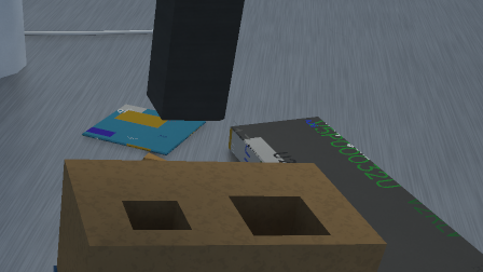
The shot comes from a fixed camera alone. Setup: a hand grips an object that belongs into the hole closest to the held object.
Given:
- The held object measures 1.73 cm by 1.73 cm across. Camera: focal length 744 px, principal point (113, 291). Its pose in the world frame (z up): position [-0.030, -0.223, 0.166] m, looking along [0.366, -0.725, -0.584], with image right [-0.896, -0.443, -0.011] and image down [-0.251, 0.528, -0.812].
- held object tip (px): (184, 109)
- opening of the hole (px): (156, 214)
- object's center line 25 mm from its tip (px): (197, 14)
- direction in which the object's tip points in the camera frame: [-0.08, 0.82, 0.57]
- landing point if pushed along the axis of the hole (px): (165, 226)
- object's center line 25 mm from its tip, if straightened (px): (199, 14)

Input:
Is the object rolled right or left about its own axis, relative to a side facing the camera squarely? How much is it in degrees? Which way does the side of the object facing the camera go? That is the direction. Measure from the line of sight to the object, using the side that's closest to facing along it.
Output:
right, 18°

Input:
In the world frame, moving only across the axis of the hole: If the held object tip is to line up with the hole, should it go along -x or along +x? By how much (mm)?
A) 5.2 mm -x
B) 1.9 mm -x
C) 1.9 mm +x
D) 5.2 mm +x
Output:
D

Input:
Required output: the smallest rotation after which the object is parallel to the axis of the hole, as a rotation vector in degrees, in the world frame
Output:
[1, -1, 0]

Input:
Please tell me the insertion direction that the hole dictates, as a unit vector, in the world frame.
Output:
[0.09, 0.07, -0.99]

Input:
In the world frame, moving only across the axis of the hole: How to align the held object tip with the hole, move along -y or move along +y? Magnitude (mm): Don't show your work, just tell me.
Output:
-y, 5.1 mm

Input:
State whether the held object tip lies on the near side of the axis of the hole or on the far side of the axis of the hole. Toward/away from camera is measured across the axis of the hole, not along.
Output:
near side

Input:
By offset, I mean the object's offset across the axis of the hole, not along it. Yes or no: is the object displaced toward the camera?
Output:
Yes

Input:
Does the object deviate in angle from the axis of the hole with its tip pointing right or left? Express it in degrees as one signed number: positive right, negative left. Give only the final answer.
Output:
1
